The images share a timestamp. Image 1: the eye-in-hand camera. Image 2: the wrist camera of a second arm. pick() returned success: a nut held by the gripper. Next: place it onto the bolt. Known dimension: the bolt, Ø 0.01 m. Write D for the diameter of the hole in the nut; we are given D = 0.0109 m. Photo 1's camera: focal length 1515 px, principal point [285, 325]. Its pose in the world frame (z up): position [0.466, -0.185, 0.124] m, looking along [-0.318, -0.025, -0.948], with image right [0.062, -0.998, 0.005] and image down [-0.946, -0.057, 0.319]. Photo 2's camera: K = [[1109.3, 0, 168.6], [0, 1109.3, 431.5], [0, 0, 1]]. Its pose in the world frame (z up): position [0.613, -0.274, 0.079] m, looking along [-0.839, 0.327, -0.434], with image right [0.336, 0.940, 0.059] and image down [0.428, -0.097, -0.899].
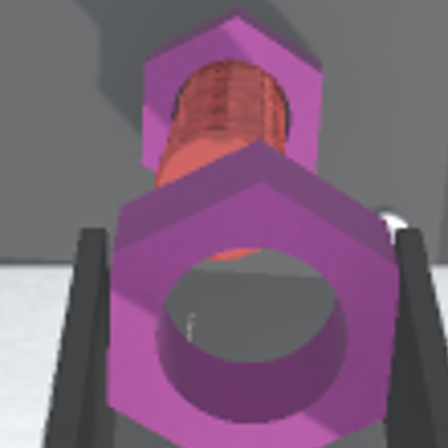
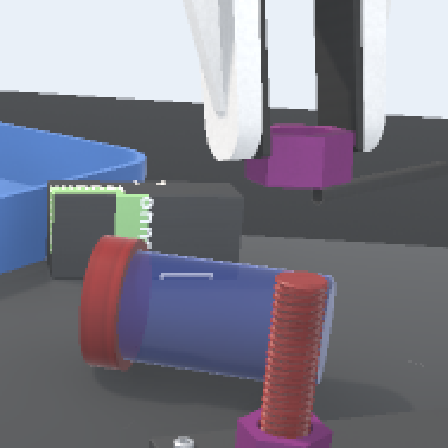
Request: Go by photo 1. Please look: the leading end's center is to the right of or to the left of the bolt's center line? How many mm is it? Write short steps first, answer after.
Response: Leading end at [250, 282], bolt at [219, 197]
Gap along the axis ≈ 17.7 mm
Pushed straight on, it lands at [254, 211]
Its miss has a component of 34.1 px to the right
Scale that way ≈ 13.8 px/mm
Offset = 34.1 / 13.8 = 2.5 mm
So: Right, 2.5 mm

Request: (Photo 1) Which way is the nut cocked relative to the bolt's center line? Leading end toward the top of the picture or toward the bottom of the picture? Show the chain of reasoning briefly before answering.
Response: Leading end at [250, 282]
10 mm back along its center line: [252, 349]
If it were straight, that would be at [247, 335]
The difference has a component of 13.6 px toward the bottom of the picture
At about 17.05 px/mm, that's 13.6 / 17.05 = 0.8 mm
Its tail end leans asin(0.8 / 10) = 5° that way, so its leading end points toward the top of the picture
So: Up

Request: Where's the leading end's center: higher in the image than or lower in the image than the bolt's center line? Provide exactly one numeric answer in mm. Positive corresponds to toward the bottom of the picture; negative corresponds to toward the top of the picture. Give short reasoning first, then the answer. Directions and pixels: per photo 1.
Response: Leading end at [250, 282], bolt at [219, 197]
Gap along the axis ≈ 17.7 mm
Pushed straight on, it lands at [254, 211]
Its miss has a component of 13.8 px toward the bottom of the picture
Scale that way ≈ 13.43 px/mm
Offset = 13.8 / 13.43 = 1.0 mm
So: 1.0
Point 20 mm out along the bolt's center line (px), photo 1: [208, 277]
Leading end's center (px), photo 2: [297, 180]
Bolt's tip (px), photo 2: [301, 278]
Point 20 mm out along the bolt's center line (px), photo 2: [314, 168]
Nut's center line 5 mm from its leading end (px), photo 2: [299, 151]
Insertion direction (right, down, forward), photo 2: [-0.06, 0.90, 0.43]
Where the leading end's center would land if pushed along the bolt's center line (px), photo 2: [287, 277]

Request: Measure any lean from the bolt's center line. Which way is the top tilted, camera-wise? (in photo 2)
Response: Away from the camera.

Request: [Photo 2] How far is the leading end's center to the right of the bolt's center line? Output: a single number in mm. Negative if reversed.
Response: -2.6

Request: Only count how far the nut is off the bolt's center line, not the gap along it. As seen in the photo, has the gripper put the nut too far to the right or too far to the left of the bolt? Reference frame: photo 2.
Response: It has put it too far to the left.
